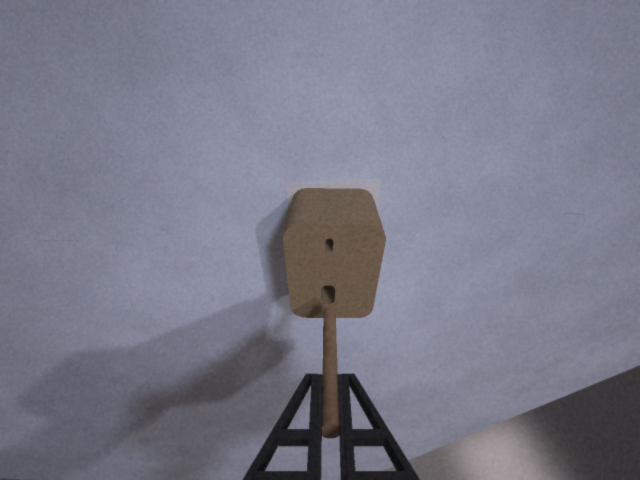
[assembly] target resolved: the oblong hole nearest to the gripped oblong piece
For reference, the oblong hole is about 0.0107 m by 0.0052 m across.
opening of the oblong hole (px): [327, 295]
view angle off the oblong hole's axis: 48.8 degrees
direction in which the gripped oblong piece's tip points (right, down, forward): [0.00, -0.58, 0.82]
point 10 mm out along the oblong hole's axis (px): [328, 317]
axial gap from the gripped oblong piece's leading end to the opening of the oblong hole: 7.8 mm
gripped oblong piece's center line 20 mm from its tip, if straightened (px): [330, 372]
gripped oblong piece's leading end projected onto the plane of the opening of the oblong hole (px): [329, 298]
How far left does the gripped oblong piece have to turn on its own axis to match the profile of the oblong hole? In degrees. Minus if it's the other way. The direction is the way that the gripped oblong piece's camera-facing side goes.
-0.8
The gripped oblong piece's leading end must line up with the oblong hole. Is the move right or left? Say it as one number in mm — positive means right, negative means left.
-0.5
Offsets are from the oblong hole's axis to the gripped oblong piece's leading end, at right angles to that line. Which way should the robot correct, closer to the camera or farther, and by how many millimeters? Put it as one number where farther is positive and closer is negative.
-1.9 mm
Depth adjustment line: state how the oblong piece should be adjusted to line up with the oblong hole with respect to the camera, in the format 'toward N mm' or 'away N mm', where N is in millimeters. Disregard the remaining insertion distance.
toward 1.9 mm
